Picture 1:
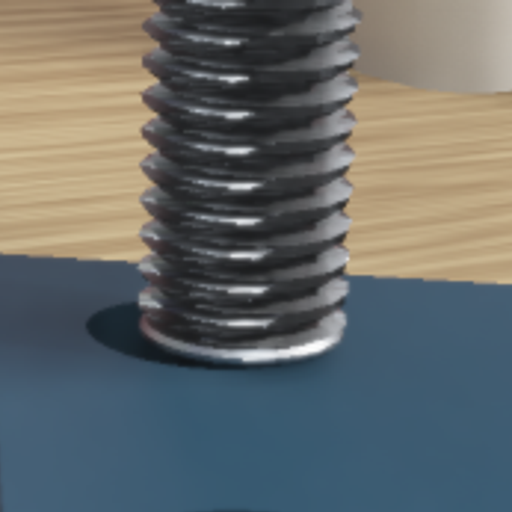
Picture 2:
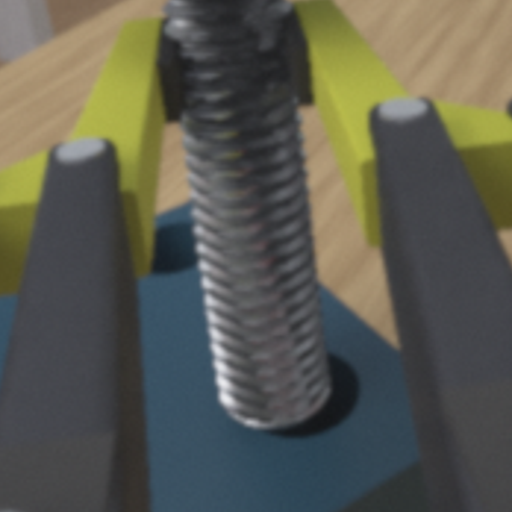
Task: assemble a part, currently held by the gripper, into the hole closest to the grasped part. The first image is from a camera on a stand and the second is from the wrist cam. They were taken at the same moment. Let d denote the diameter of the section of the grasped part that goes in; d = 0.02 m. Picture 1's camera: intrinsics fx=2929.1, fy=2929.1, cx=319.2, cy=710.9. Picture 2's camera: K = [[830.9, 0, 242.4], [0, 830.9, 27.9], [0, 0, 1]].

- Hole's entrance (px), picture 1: (198, 333)
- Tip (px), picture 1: (241, 335)
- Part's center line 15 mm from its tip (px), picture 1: (246, 179)
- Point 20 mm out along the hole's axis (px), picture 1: (215, 124)
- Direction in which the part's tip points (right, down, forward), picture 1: [-0.04, 0.90, 0.43]
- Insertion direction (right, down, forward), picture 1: [-0.10, 0.91, 0.41]
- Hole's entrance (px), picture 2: (300, 390)
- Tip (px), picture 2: (275, 390)
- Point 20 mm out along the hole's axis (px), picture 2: (284, 296)
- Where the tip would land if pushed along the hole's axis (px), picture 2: (275, 393)
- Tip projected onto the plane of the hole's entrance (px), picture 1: (241, 343)
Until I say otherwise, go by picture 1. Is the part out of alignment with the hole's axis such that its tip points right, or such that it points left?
Right
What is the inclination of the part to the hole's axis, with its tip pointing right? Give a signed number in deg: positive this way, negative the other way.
3
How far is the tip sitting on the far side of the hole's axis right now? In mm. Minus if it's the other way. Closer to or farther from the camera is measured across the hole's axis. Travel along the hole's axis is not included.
-1.7
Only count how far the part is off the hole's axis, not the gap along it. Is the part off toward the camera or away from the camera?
toward the camera
